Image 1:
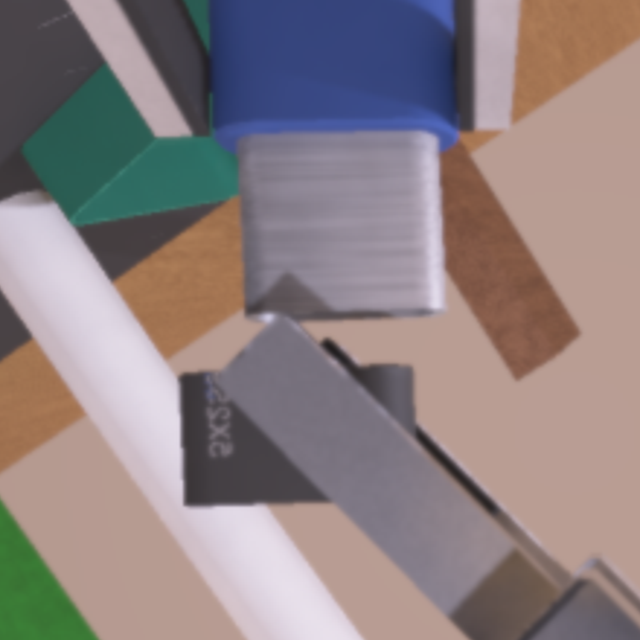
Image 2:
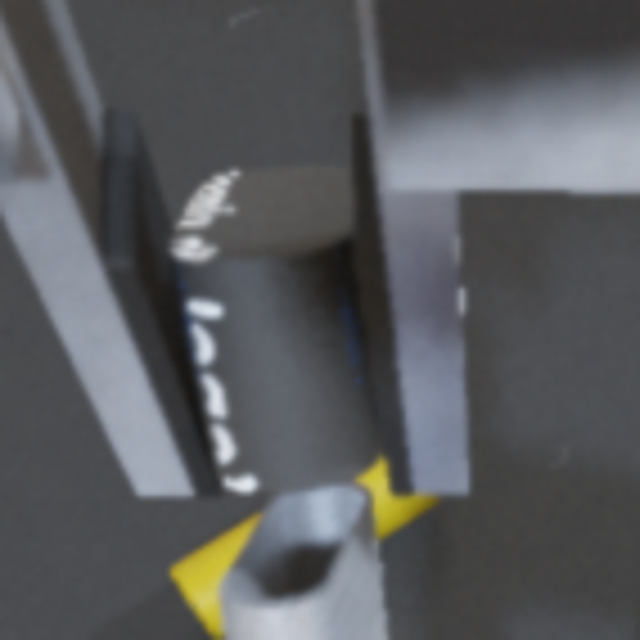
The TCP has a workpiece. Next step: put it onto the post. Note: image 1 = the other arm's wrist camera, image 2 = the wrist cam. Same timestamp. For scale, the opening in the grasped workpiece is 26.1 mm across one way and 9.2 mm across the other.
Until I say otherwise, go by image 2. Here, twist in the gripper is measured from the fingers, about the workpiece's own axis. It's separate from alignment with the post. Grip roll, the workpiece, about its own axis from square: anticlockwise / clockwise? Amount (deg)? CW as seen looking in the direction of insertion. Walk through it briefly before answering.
Across its leading end, its midline runs from x=229, y=432 to x=386, y=420
Square in the fingers, that would run from x=229, y=432 to x=386, y=420
So it's rolled about 0°
=> 0°
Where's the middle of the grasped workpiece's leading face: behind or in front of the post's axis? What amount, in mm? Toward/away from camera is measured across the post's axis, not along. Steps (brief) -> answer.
Image 2: leading end at x=308, y=426, post at x=299, y=538
Image 1: leading end at x=297, y=370, post at x=346, y=315
Let g be the gap along the axis, d the offset away from image 2's camera, and s the offset to the right in image 2
s ≈ 1.7 mm
In image 2 it looks 8.7 mm out along the axis: 0.92 g + 0.39 d = 8.7
In image 1 it looks -6.5 mm across the axis (right is positive): -0.93 d - 0.36 s = -6.5
Solving: g = 6.8 mm, d = 6.3 mm
=> 6.3 mm behind
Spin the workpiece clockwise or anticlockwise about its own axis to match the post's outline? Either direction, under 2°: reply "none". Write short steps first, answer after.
Across its leading end, its midline runs from x=229, y=432 to x=386, y=420
Matched to the post, that would run from x=231, y=428 to x=385, y=424
So it's rolled about 9° anticlockwise
=> clockwise
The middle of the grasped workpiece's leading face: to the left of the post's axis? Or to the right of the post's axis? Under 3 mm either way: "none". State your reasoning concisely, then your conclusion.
Leading end at x=308, y=426, post at x=299, y=538
Gap along the axis ≈ 6.7 mm
Pushed straight on, it lands at x=317, y=506
Its miss has a component of 21.5 px to the right
Scale that way ≈ 12.39 px/mm
Offset = 21.5 / 12.39 = 1.7 mm
=> none
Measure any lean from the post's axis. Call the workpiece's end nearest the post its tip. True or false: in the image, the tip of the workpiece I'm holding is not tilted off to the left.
True
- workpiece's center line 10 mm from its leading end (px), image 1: x=300, y=448
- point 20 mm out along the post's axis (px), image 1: x=354, y=471
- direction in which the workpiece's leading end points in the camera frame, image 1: [-0.04, -1.00, -0.01]
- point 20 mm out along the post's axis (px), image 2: x=267, y=279
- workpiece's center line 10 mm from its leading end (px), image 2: x=286, y=298
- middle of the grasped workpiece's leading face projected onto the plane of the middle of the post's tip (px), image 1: x=294, y=317
